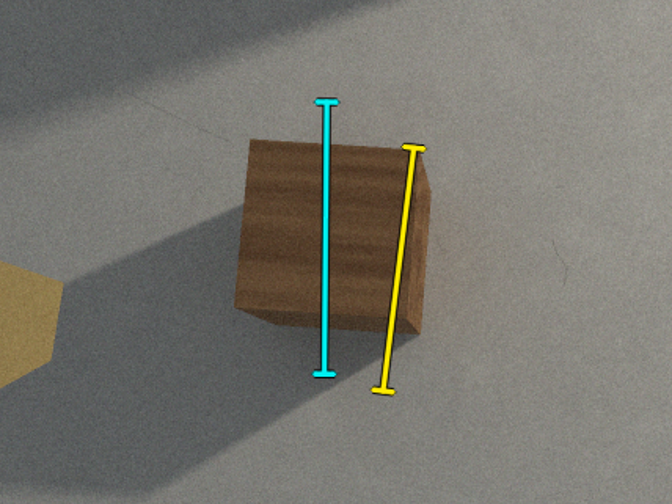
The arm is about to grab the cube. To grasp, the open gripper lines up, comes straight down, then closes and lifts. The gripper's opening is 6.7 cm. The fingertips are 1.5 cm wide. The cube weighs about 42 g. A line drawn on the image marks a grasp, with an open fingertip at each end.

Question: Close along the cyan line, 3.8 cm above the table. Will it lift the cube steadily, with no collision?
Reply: Yes.
